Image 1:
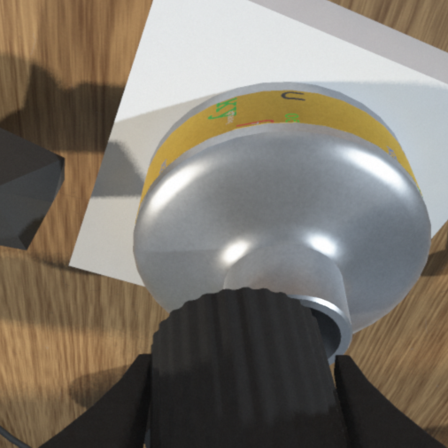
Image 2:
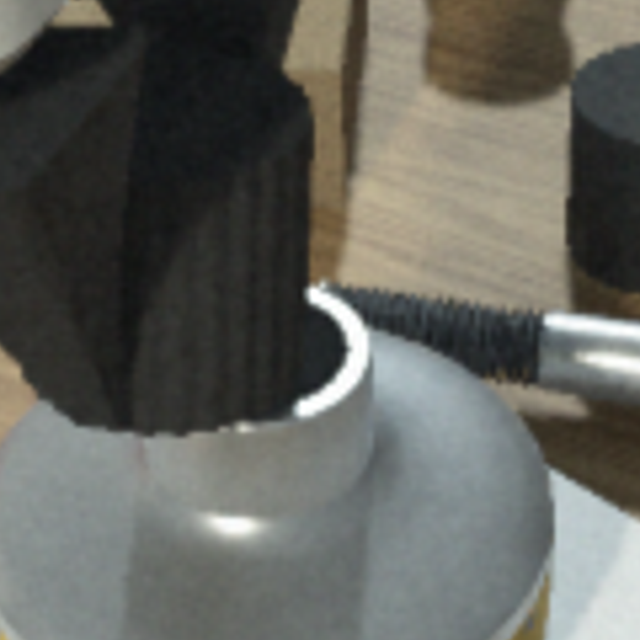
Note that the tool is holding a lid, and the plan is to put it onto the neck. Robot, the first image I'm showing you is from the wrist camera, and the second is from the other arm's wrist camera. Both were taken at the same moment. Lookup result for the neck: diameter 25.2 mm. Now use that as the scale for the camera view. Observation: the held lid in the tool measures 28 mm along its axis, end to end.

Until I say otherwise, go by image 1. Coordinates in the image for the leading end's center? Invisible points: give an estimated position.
[236, 343]

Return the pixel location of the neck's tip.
[287, 340]

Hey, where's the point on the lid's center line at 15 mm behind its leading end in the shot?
[246, 423]

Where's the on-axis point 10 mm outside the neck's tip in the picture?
[290, 387]

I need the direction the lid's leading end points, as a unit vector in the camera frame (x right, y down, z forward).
[-0.11, -0.62, 0.77]

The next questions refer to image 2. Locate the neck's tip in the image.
[254, 349]

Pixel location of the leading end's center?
[161, 353]

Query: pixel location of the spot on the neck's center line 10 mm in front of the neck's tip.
[250, 275]

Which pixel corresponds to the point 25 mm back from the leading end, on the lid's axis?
[161, 140]

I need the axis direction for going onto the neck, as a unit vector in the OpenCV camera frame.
[0.09, 0.83, 0.54]

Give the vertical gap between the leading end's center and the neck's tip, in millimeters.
5.3 mm

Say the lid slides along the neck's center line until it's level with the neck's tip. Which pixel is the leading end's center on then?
[164, 392]

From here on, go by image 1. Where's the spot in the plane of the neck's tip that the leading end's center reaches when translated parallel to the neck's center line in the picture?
[236, 320]

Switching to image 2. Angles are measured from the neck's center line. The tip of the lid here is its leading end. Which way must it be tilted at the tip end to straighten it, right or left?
right

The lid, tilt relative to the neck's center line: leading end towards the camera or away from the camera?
towards

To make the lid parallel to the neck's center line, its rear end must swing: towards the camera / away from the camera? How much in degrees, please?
towards, 6°

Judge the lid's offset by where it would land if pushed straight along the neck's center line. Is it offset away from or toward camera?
Toward

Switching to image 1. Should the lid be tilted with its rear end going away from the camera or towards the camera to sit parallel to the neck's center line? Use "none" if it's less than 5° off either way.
none
